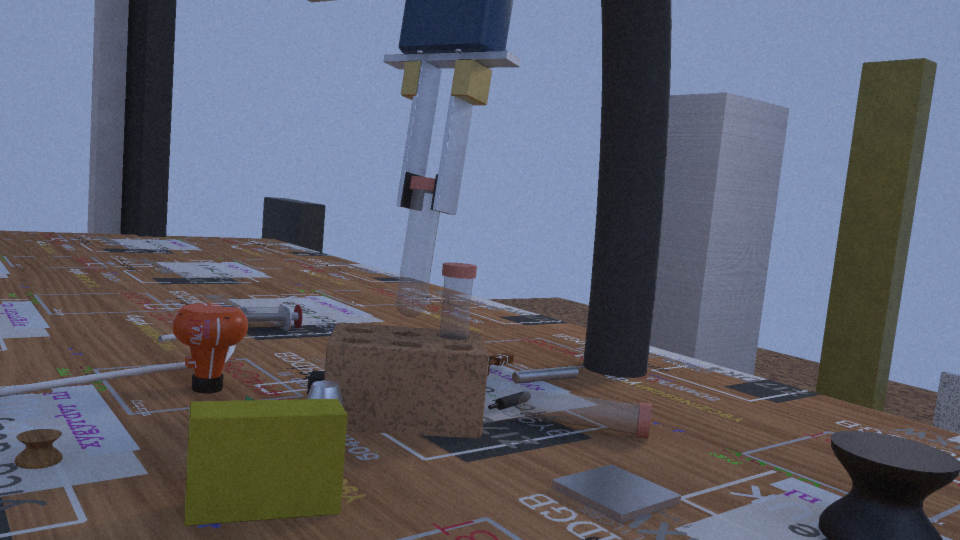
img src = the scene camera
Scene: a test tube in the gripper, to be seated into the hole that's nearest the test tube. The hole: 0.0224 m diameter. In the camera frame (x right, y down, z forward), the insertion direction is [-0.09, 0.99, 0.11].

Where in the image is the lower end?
[408, 316]
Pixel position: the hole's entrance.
[406, 343]
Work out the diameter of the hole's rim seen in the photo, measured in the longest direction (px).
31 px
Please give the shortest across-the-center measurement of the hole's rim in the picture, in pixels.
7 px
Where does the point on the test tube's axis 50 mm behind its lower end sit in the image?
[419, 247]
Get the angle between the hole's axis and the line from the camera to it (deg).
78°
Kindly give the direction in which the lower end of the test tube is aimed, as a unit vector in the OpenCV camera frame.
[-0.15, 0.99, 0.01]
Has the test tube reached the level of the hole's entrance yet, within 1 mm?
No
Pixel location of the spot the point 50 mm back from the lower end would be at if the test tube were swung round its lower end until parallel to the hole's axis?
[414, 247]
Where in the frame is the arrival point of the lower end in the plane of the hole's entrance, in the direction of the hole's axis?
[406, 341]
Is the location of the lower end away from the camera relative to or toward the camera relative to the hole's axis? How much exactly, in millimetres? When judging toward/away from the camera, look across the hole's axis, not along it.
Hard to tell from this view: somewhere between 0.0 mm and 14.0 mm away. I'd look again from closer, or from another side.
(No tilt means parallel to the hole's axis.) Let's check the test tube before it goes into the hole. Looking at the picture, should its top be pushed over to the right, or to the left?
Left
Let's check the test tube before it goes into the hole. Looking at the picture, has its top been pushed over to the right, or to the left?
Right
